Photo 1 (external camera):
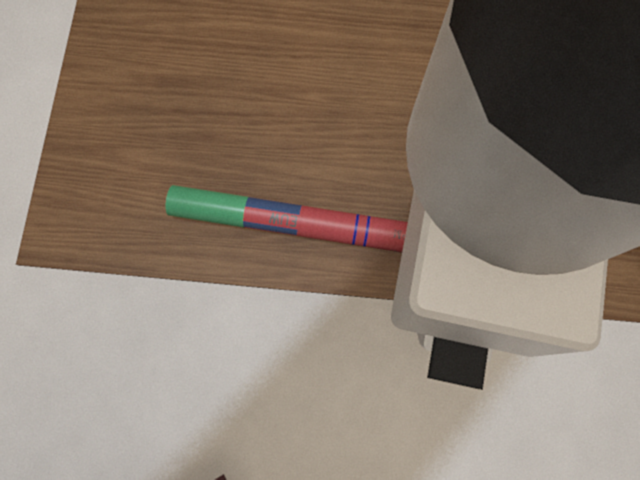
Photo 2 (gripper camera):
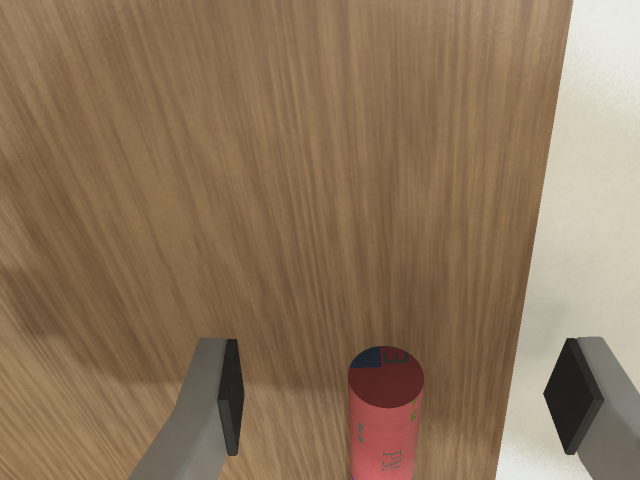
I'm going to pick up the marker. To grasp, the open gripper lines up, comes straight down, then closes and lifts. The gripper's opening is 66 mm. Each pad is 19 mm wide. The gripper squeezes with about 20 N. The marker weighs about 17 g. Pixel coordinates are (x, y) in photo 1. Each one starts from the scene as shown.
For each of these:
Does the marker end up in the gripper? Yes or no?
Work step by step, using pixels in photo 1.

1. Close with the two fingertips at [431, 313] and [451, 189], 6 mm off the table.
Way in: clear.
The fingers overlap it by 10 mm from their tips.
Width at the pads: 15 mm
Once gripped, the pads press on it head-on.
Weight: about 17 g
Center of mass: [303, 221], 68 mm horizontally from the middle of where it's gripped
The pads can hold that.
Answer: Yes

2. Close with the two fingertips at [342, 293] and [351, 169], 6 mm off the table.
Way in: clear.
The fingers overlap it by 10 mm from their tips.
Width at the pads: 17 mm
Once gripped, the pads press on it head-on.
Weight: about 17 g
Center of mass: [303, 221], 23 mm horizontally from the middle of where it's gripped
The pads can hold that.
Answer: Yes

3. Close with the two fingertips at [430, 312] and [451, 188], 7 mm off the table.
Way in: clear.
The fingers overlap it by 9 mm from their tips.
Width at the pads: 15 mm
Once gripped, the pads press on it head-on.
Weight: about 17 g
Center of mass: [303, 221], 68 mm horizontally from the middle of where it's gripped
The pads can hold that.
Answer: Yes

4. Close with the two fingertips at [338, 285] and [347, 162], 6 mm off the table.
Way in: clear.
The fingers overlap it by 10 mm from their tips.
Width at the pads: 16 mm
Once gripped, the pads press on it head-on.
Weight: about 17 g
Center of mass: [303, 221], 20 mm horizontally from the middle of where it's gripped
The pads can hold that.
Answer: Yes

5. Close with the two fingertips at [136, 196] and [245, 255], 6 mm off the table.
Way in: clear.
The fingers overlap it by 10 mm from their tips.
They meet a corner or a slope.
That's too steep for friction to hold.
Answer: No

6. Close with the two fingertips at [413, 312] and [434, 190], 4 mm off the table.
Way in: clear.
The fingers overlap it by 12 mm from their tips.
Width at the pads: 15 mm
Once gripped, the pads press on it head-on.
Weight: about 17 g
Center of mass: [303, 221], 64 mm horizontally from the middle of where it's gripped
The pads can hold that.
Answer: Yes

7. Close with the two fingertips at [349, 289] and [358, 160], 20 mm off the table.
Way in: clear.
Between the pads: nothing. They close 4 mm short of it.
Answer: No

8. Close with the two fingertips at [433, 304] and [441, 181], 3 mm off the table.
Way in: clear.
The fingers overlap it by 13 mm from their tips.
Width at the pads: 15 mm
Once gripped, the pads press on it head-on.
Weight: about 17 g
Center of mass: [303, 221], 67 mm horizontally from the middle of where it's gripped
The pads can hold that.
Answer: Yes
